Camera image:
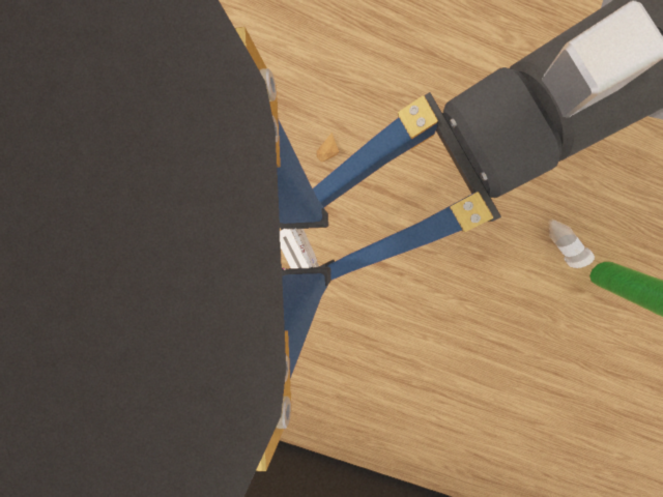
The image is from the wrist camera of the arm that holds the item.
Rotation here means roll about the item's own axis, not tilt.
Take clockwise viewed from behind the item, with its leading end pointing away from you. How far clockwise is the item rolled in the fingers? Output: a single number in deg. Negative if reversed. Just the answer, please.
-21.0
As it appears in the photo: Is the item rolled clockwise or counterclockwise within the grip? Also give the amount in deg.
Counterclockwise, 21.0°
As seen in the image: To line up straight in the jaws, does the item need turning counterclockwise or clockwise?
Clockwise
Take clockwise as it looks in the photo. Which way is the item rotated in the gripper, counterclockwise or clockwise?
Counterclockwise
